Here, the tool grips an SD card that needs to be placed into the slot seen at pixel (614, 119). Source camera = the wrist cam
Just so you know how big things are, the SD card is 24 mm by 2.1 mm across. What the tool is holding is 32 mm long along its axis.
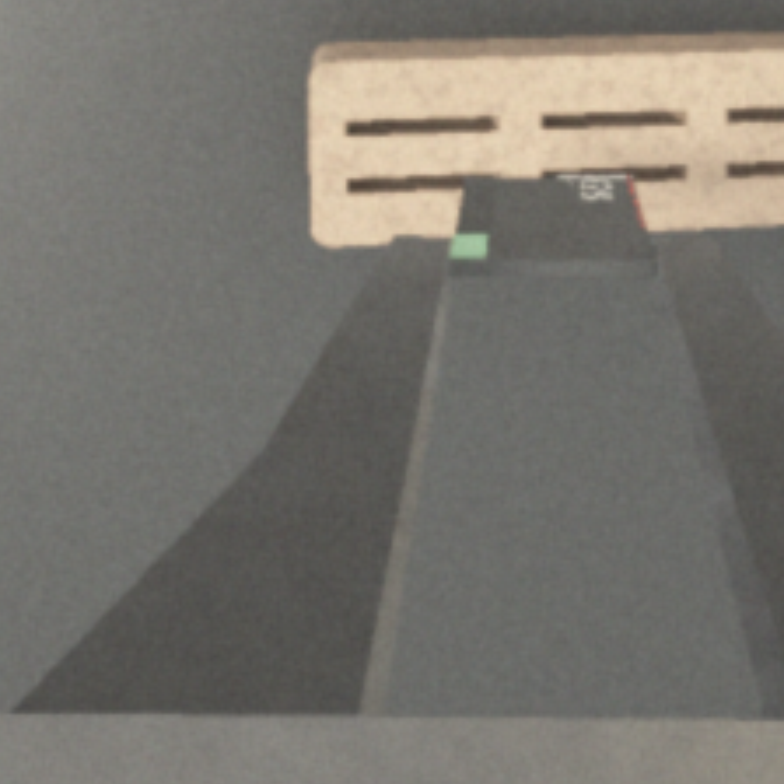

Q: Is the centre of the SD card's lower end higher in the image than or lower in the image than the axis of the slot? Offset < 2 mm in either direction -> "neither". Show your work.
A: Leading end at (548, 182), slot at (614, 119)
Gap along the axis ≈ 20.0 mm
Pushed straight in, it lands at (526, 149)
Its miss has a component of 26.8 px toward the bottom of the picture
Scale that way ≈ 6.1 px/mm
Offset = 26.8 / 6.1 = 4.4 mm
Final answer: Lower
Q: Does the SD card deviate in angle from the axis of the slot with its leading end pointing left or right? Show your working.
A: Leading end at (548, 182)
30 mm back along its center line: (552, 262)
If it were straight, that would be at (592, 251)
The difference has a component of 39.4 px left
At about 8.35 px/mm, that's 39.4 / 8.35 = 4.7 mm
Its tail end leans asin(4.7 / 30) = 9° that way, so its leading end points right
Final answer: Right
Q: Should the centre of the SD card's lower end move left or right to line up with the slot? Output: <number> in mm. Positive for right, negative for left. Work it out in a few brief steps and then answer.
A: Leading end at (548, 182), slot at (614, 119)
Gap along the axis ≈ 20.0 mm
Pushed straight in, it lands at (526, 149)
Its miss has a component of 87.9 px left
Scale that way ≈ 6.07 px/mm
Offset = 87.9 / 6.07 = 14.5 mm
Final answer: 14.5
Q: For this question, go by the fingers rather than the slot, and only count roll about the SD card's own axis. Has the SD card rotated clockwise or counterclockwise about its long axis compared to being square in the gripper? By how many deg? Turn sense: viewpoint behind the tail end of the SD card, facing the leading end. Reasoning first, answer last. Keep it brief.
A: Across its leading end, its midline runs from (464, 182) to (631, 183)
Square in the fingers, that would run from (464, 182) to (631, 183)
So it's rolled about 0°
Final answer: 0°
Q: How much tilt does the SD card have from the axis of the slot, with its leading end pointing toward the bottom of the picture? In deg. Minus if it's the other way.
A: -2
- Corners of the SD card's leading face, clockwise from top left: (464, 175), (631, 176), (631, 190), (464, 189)
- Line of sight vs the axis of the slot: 18°
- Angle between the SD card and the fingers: 0°
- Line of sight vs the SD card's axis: 18°
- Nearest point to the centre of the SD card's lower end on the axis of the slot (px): (646, 149)
